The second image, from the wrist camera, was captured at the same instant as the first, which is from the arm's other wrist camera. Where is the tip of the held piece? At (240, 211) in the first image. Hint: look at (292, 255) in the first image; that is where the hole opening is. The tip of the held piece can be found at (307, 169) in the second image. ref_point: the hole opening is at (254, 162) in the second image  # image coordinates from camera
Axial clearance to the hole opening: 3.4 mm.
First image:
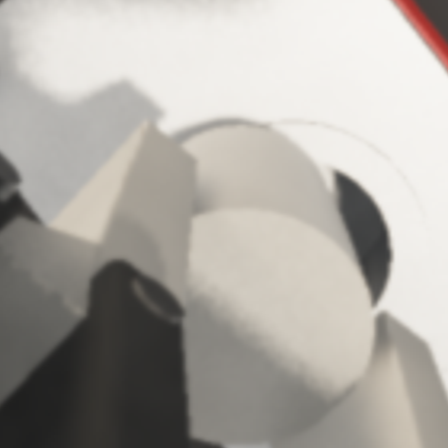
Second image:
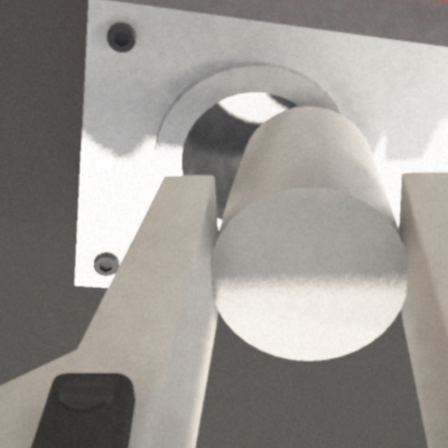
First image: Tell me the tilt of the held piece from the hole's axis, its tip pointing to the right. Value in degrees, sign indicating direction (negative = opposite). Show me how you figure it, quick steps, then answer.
Tip at (240, 211)
30 mm back along its center line: (241, 300)
If it were straight, that would be at (216, 265)
The difference has a component of 24.2 px to the right
At about 9.39 px/mm, that's 24.2 / 9.39 = 2.6 mm
Its tail end leans asin(2.6 / 30) = 5° that way, so its tip points to the left
=> -5

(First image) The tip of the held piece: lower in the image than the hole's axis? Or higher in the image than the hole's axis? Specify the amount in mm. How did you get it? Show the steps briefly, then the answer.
Tip at (240, 211), hole at (292, 255)
Gap along the axis ≈ 3.4 mm
Pushed straight in, it lands at (242, 206)
Its miss has a component of 47.9 px toward the top of the picture
Scale that way ≈ 7.47 px/mm
Offset = 47.9 / 7.47 = 6.4 mm
=> higher, 6.4 mm

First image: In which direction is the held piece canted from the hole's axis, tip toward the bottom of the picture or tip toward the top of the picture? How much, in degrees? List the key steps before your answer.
Tip at (240, 211)
30 mm back along its center line: (241, 300)
If it were straight, that would be at (216, 265)
The difference has a component of 35.9 px toward the bottom of the picture
At about 8.92 px/mm, that's 35.9 / 8.92 = 4.0 mm
Its tail end leans asin(4.0 / 30) = 8° that way, so its tip points toward the top of the picture
=> up, 8°
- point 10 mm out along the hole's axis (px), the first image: (288, 273)
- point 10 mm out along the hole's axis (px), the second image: (260, 186)
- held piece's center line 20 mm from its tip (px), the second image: (308, 219)
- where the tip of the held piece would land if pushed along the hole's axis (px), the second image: (304, 161)

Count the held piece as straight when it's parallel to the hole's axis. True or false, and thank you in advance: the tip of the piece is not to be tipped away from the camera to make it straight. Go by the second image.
True

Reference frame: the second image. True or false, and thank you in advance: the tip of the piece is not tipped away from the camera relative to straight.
False
